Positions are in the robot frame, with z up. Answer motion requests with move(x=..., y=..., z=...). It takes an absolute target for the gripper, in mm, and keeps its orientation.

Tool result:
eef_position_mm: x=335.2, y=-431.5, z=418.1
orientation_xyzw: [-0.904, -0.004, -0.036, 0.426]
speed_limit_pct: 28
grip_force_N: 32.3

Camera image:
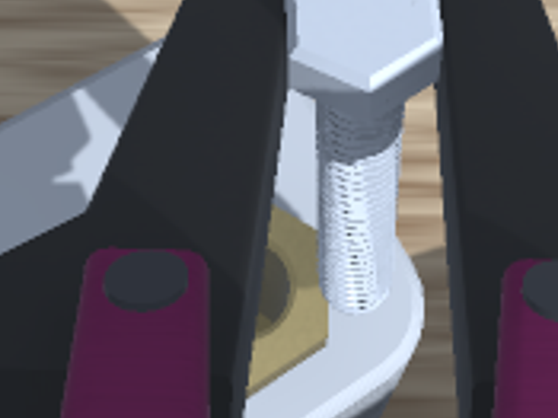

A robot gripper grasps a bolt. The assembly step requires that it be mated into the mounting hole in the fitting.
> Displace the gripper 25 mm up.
move(x=335.2, y=-431.5, z=443.1)

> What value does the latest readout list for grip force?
32.3 N
